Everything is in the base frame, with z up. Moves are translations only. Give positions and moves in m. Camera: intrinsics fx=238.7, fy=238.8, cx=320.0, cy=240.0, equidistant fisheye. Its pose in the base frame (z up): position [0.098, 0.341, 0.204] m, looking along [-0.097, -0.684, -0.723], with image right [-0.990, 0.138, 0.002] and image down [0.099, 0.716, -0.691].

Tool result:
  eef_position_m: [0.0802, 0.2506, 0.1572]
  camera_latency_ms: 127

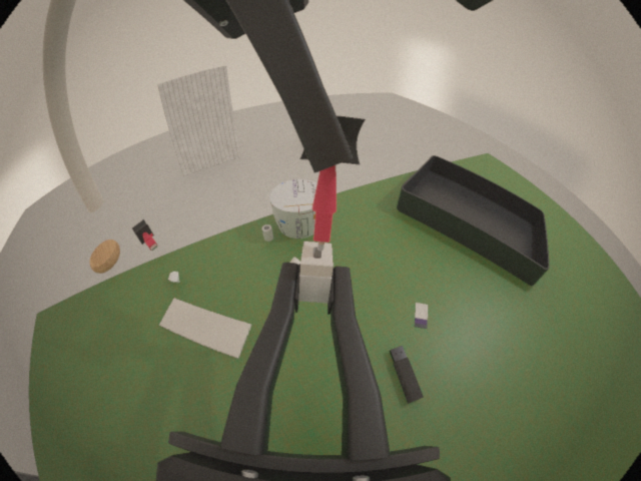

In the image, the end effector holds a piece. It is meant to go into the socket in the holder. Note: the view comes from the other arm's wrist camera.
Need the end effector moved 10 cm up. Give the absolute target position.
[0.0802, 0.2506, 0.2572]
